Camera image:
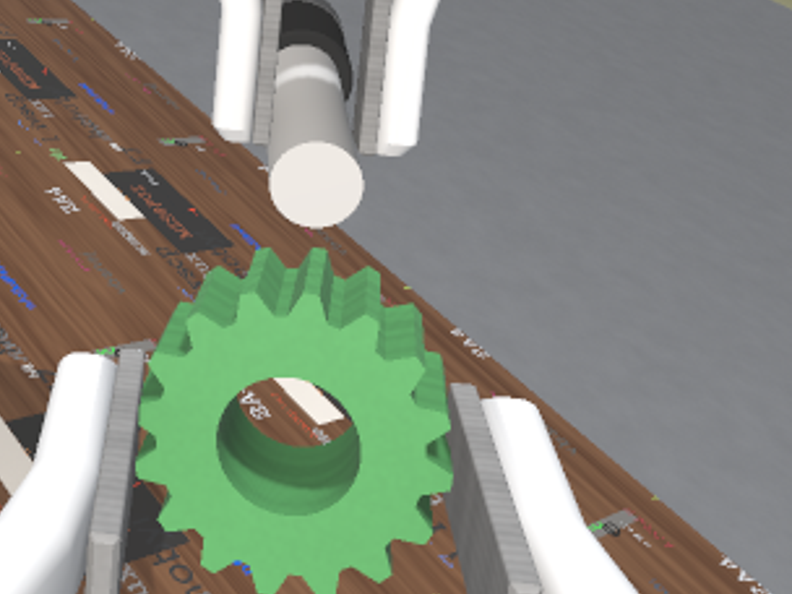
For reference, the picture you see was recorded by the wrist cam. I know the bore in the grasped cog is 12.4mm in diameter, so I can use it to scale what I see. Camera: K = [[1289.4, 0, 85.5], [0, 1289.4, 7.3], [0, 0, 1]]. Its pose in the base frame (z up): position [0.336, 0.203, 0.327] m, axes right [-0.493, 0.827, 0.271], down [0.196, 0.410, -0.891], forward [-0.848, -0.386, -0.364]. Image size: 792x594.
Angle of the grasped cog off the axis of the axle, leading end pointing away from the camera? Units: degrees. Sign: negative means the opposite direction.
10.4
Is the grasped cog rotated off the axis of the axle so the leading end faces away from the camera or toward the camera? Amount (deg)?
away, 10.4 deg
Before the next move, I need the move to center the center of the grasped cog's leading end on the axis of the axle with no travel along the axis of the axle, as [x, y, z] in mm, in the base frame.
[-1.5, 2.9, 3.3]
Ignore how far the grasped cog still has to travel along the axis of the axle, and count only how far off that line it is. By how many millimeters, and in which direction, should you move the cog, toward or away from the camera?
2 mm toward the camera
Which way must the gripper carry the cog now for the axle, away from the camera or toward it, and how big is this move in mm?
Toward the camera, 2 mm.
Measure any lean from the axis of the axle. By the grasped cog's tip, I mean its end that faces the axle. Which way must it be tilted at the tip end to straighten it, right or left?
left
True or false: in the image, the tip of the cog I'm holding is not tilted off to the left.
True
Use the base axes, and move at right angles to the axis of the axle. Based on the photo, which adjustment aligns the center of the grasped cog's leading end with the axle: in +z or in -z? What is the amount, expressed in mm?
+z, 3 mm
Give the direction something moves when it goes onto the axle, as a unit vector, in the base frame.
[-0.92, -0.38, -0.08]
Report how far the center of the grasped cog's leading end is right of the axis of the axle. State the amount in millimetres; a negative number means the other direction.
-4
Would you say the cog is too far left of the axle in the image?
Yes
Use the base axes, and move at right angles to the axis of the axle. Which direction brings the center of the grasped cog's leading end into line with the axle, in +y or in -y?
+y
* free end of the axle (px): (316, 185)
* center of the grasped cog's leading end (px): (298, 385)
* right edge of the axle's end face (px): (363, 180)
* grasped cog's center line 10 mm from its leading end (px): (291, 427)
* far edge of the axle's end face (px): (320, 227)
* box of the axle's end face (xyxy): [269, 141, 363, 227]
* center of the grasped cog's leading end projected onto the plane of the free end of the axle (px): (283, 199)
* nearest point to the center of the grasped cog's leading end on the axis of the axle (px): (342, 367)
